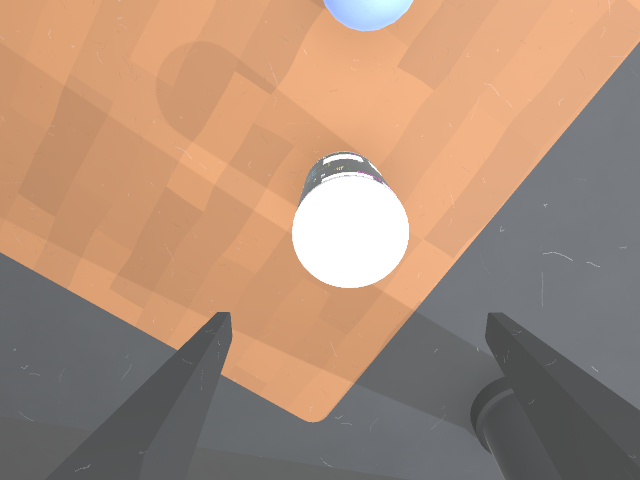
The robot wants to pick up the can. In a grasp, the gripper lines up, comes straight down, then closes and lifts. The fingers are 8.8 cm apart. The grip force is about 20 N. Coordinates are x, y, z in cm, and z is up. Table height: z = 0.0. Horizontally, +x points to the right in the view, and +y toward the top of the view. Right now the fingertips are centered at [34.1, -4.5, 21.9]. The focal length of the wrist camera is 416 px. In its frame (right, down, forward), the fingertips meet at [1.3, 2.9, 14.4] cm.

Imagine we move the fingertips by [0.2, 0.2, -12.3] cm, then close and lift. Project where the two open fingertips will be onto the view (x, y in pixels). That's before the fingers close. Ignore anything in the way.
[277, 221] and [418, 221]

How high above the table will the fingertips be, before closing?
9.6 cm

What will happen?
It's held firmly, and lifts cleanly.

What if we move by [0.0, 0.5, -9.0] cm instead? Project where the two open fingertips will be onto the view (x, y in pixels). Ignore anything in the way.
[267, 233] and [428, 232]

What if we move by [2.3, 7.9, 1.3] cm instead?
[288, 79] and [635, 75]
